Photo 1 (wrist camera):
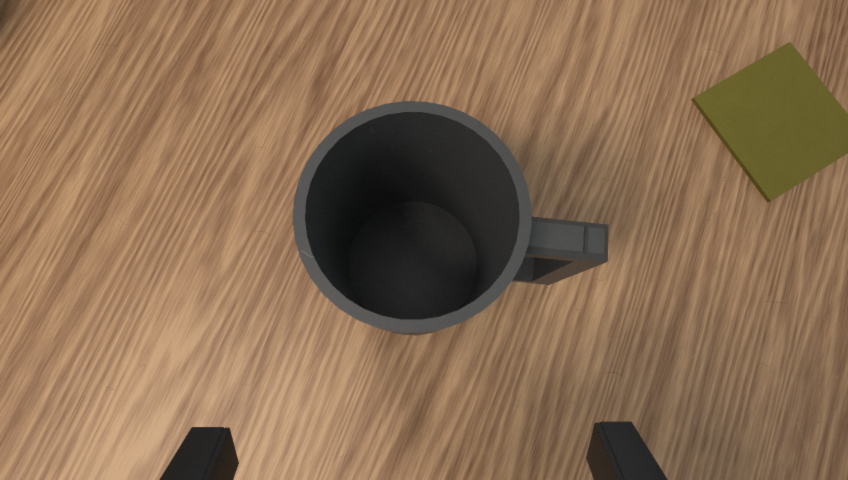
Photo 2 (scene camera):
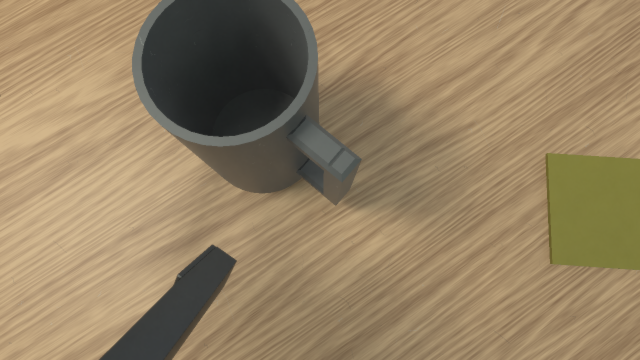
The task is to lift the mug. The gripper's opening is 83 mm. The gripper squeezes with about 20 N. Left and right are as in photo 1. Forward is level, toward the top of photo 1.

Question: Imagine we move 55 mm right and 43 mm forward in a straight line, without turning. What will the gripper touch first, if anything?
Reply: Nothing
